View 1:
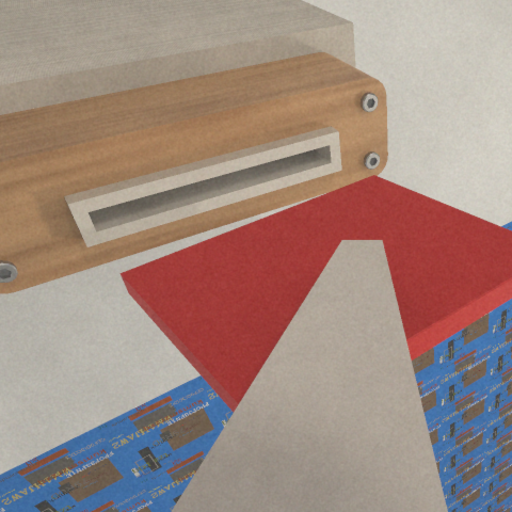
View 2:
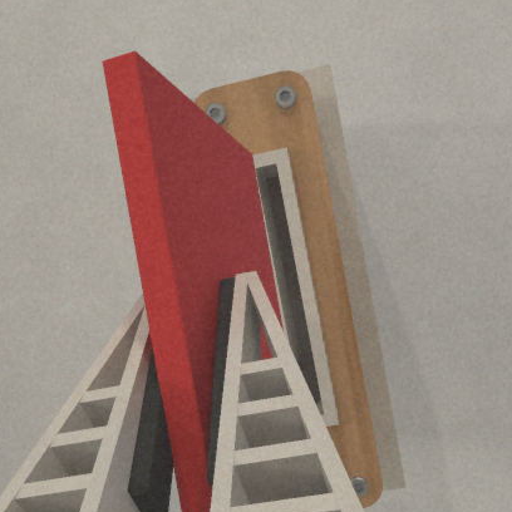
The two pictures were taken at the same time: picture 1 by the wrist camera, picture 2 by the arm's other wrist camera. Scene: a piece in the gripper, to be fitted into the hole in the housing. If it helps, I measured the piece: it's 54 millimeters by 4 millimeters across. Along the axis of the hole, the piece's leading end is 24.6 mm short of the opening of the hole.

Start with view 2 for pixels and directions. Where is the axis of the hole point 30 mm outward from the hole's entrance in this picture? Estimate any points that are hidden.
[276, 304]

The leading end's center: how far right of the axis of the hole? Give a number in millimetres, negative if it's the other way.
-1.9

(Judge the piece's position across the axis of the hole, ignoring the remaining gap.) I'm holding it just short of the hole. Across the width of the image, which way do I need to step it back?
To the right.

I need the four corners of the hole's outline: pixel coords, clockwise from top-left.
[255, 168], [276, 163], [324, 414], [303, 417]

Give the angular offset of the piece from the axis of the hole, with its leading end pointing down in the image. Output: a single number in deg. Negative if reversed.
5

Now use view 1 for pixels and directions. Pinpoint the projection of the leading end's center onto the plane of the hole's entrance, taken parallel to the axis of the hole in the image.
[218, 177]

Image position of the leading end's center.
[264, 227]

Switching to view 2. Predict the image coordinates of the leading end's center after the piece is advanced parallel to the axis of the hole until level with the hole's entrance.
[281, 297]

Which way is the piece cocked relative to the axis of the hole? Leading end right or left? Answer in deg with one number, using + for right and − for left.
8

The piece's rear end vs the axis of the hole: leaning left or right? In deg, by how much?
Left, 8 degrees

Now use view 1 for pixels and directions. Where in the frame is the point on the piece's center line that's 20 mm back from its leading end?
[322, 263]

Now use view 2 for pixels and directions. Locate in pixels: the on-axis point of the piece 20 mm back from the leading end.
[236, 305]

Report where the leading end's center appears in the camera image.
[268, 306]

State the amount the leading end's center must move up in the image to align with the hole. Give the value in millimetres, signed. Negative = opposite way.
0.9

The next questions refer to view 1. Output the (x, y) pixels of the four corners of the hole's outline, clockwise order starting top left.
[88, 212], [329, 145], [331, 162], [96, 232]

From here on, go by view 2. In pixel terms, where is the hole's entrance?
[290, 293]

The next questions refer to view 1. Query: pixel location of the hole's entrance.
[222, 185]

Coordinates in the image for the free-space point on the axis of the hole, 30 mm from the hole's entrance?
[280, 248]
